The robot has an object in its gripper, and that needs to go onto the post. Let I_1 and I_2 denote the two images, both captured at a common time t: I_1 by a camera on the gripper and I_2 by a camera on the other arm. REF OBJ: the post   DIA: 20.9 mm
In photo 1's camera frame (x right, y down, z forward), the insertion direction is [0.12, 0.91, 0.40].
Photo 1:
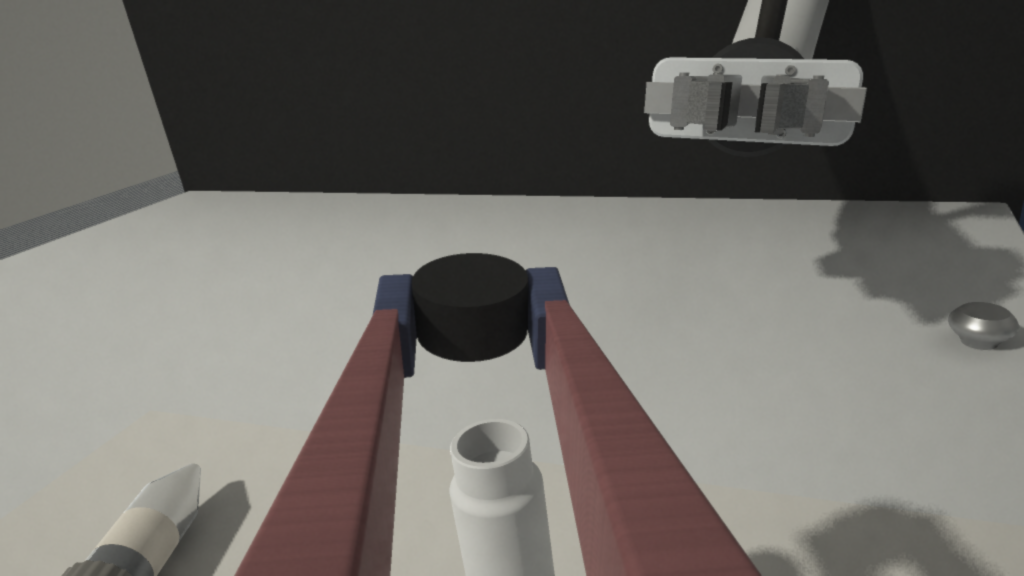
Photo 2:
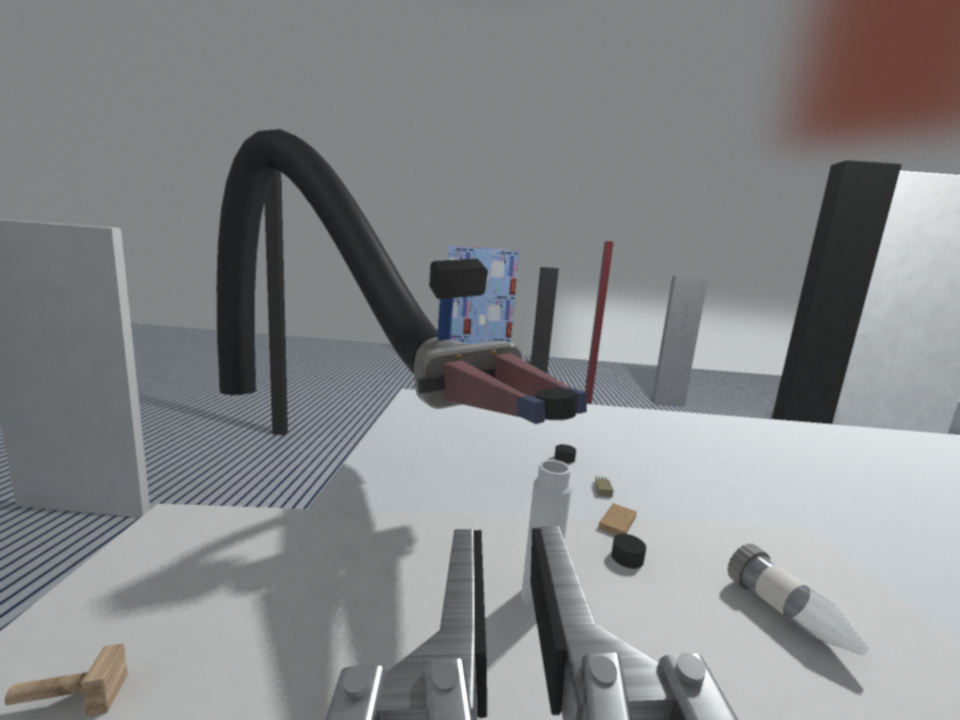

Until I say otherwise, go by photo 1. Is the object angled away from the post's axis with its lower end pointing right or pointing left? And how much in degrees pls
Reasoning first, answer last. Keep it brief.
Lower end at (472, 330)
10 mm back along its center line: (470, 293)
If it were straight, that would be at (466, 292)
The difference has a component of 4.2 px right
At about 4.4 px/mm, that's 4.2 / 4.4 = 1.0 mm
Its back end leans asin(1.0 / 10) = 6° that way, so its lower end points left
Final answer: Left, 6 degrees
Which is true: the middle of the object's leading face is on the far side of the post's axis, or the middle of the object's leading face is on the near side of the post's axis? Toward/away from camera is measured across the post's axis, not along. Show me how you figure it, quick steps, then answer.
Photo 1: lower end at (472, 330), post at (489, 441)
Photo 2: lower end at (556, 414), post at (554, 466)
Let g be the gap along the axis, d the offset away from photo 1's camera, and s the offset to the right in photo 1
s ≈ 0.2 mm
In photo 1 it looks 25.6 mm out along the axis: 0.81 g + 0.59 d = 25.6
In photo 2 it looks 33.0 mm out along the axis: 0.9 g - 0.32 d - 0.29 s = 33.0
Solving: g = 35.0 mm, d = -4.7 mm
Final answer: Near side
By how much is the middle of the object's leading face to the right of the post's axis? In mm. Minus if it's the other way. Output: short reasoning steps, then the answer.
Lower end at (472, 330), post at (489, 441)
Gap along the axis ≈ 35.0 mm
Pushed straight on, it lands at (491, 451)
Its miss has a component of 0.7 px right
Scale that way ≈ 3.88 px/mm
Offset = 0.7 / 3.88 = 0.2 mm
Final answer: 0.2
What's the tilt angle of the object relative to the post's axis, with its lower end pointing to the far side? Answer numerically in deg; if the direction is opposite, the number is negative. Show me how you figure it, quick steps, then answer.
Lower end at (472, 330)
10 mm back along its center line: (470, 293)
If it were straight, that would be at (466, 292)
The difference has a component of 1.6 px to the near side
At about 1.76 px/mm, that's 1.6 / 1.76 = 0.9 mm
Its back end leans asin(0.9 / 10) = 5° that way, so its lower end points to the far side
Final answer: 5
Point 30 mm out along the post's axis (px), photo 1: (473, 340)
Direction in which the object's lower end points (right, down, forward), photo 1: [0.01, 0.88, 0.48]
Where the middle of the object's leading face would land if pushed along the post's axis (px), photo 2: (550, 463)
